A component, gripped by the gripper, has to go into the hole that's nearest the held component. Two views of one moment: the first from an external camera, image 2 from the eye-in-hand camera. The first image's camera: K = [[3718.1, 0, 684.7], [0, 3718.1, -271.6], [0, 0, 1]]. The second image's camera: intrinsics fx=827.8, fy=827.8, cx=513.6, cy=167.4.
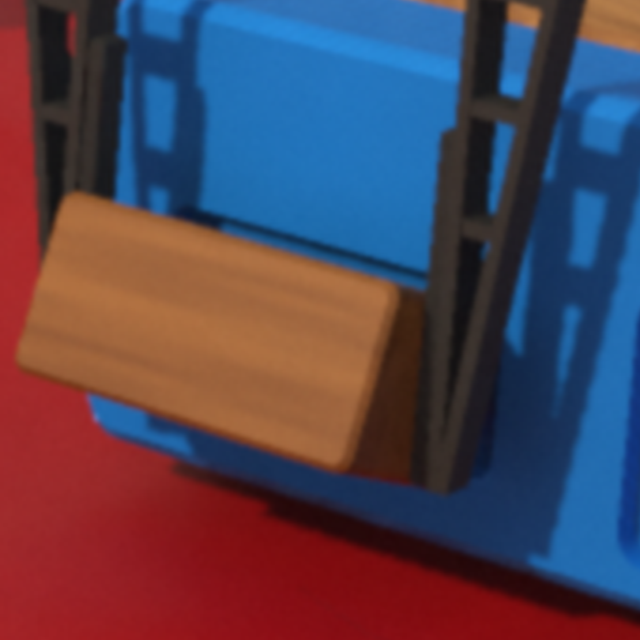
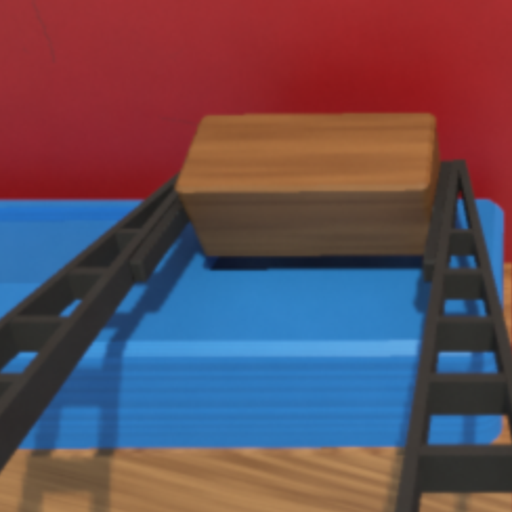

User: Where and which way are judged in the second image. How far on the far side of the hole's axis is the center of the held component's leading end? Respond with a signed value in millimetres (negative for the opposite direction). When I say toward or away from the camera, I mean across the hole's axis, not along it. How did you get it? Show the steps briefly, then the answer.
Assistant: The second image: leading end at (328, 218), hole at (330, 241)
The first image: leading end at (298, 350), hole at (327, 339)
Let g be the gap along the axis, d the offset away from the second image's camera, and s the offset to the right in the second image
s ≈ 0.0 mm
In the second image it looks 4.8 mm out along the axis: 0.86 g + 0.5 d = 4.8
In the first image it looks 0.1 mm across the axis (down is positive): 0.97 d - 0.25 s = 0.1
Solving: g = 5.5 mm, d = 0.1 mm
Final answer: 0.1
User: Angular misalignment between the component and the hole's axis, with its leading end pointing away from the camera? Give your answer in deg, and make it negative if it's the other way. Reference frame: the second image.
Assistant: 19
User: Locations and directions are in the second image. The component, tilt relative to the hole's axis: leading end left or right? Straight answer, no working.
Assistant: Right
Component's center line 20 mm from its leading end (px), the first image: (199, 327)
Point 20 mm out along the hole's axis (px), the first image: (217, 377)
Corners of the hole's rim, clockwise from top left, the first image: (173, 201), (506, 294), (490, 483), (159, 380)
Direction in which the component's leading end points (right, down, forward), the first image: [0.45, 0.27, 0.85]
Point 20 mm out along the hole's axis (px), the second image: (320, 154)
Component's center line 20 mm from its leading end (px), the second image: (309, 148)
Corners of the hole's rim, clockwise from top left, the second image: (232, 216), (447, 215), (440, 269), (198, 270)
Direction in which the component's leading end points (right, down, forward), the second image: [0.01, 0.70, 0.72]
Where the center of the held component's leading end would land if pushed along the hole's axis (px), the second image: (330, 240)
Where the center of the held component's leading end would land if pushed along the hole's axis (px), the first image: (327, 340)
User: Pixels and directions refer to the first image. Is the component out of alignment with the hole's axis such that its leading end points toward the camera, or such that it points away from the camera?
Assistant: Away
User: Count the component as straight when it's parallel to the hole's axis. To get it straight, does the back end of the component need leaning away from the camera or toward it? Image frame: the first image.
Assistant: Away from the camera
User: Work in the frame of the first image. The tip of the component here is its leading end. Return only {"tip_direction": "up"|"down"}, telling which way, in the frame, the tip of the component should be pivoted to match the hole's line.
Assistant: {"tip_direction": "up"}
